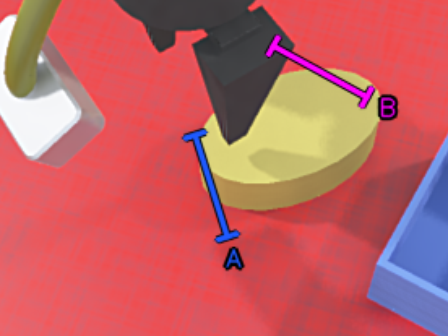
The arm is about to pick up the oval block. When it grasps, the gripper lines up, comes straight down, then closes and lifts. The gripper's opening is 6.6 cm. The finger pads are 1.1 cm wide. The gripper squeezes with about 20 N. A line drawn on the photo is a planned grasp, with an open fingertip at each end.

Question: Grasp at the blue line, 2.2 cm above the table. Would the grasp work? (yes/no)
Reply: no
